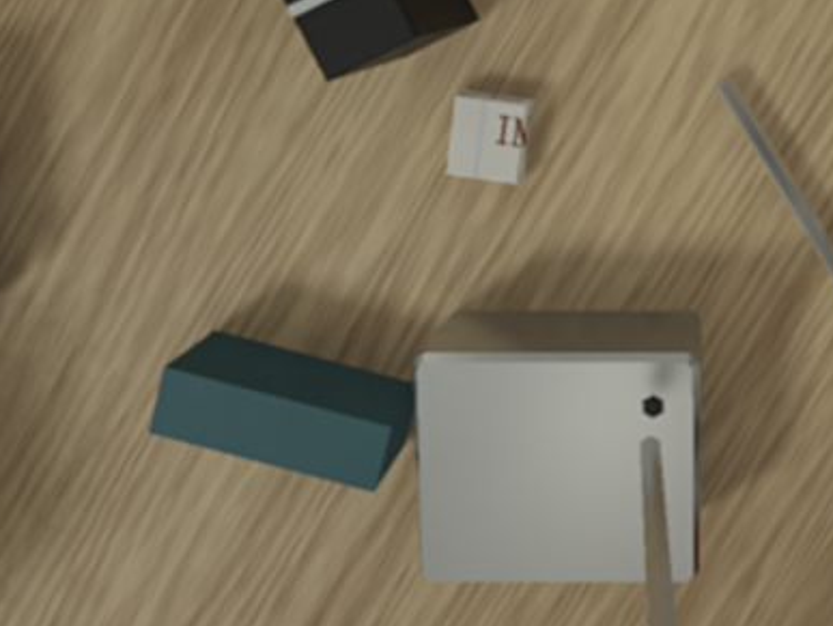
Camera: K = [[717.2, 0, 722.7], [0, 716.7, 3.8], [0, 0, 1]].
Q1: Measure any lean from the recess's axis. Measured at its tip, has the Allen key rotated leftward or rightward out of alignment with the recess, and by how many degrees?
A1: Leftward, 7°
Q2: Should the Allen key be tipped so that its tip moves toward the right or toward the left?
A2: Its tip should move toward the right.
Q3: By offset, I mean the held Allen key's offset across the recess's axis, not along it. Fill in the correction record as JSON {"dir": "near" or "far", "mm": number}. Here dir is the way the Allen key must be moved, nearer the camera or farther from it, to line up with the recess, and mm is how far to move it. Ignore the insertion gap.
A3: {"dir": "near", "mm": 1}
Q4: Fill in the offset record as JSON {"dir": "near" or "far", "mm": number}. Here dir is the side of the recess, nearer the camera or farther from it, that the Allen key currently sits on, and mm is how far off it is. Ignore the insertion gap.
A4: {"dir": "far", "mm": 1}
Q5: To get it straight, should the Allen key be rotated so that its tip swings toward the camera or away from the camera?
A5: Toward the camera
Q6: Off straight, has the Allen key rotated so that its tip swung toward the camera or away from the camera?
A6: Away from the camera
